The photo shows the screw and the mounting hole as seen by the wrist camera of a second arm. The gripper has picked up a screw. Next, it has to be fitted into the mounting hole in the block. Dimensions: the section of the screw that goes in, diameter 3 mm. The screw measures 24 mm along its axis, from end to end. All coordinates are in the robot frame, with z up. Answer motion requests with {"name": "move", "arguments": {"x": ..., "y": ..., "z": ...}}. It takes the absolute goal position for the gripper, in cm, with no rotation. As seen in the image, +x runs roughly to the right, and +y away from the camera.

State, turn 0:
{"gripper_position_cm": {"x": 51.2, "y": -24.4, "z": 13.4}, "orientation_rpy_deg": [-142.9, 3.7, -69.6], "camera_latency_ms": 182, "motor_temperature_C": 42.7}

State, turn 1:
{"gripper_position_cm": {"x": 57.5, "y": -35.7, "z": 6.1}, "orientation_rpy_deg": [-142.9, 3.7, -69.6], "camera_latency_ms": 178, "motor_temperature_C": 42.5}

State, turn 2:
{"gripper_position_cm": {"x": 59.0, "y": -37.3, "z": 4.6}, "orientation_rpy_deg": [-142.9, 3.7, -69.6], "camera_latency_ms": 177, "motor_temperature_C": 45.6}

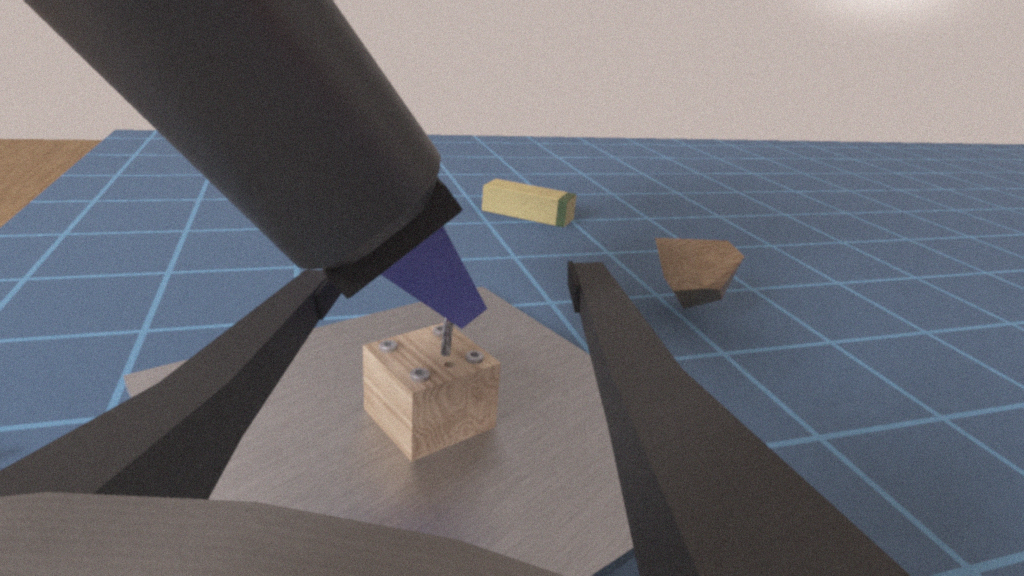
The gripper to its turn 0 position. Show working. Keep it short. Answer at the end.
Now at {"x": 59.0, "y": -37.3, "z": 4.6}
Move by {"x": -7.8, "y": 12.9, "z": 8.8}
x: 59.0 - 7.8 = 51.2
y: -37.3 + 12.9 = -24.4
z: 4.6 + 8.8 = 13.4
Final answer: {"name": "move", "arguments": {"x": 51.2, "y": -24.4, "z": 13.4}}
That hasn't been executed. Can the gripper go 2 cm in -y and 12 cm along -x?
{"name": "move", "arguments": {"x": 47.0, "y": -39.3, "z": 4.6}}
